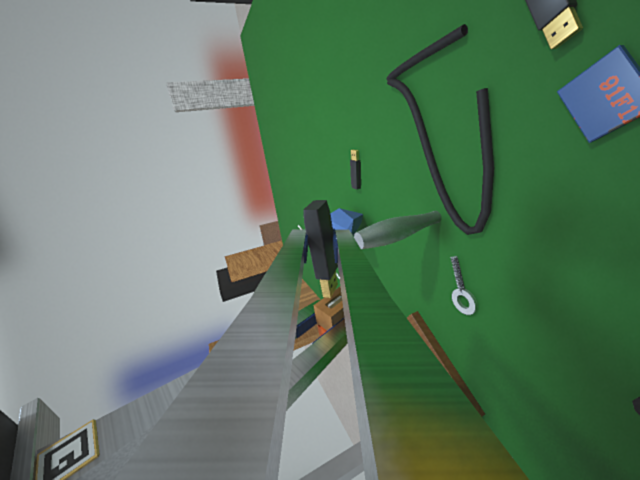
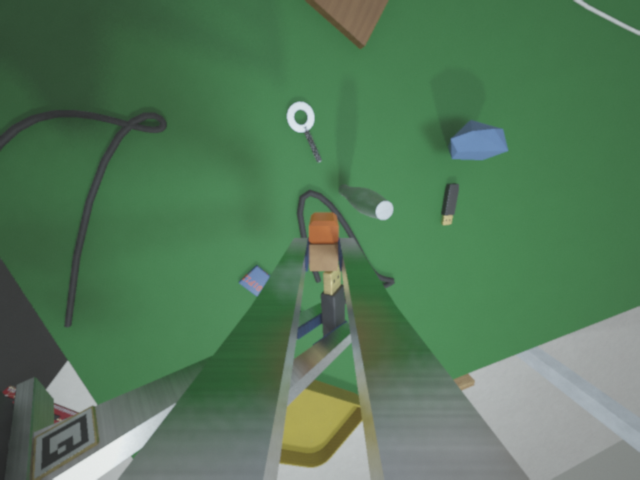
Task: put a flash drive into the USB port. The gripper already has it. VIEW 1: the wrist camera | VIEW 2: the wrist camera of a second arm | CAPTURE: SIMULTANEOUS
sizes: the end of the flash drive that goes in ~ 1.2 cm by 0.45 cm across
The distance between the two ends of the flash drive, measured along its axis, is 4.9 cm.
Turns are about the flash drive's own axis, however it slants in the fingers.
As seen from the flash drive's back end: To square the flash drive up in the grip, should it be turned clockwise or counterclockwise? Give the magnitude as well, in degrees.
22 deg counterclockwise
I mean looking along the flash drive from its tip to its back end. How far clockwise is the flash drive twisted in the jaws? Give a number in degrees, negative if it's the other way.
-22
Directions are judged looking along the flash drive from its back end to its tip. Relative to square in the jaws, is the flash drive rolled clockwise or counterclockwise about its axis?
clockwise
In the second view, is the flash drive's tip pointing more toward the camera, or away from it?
toward
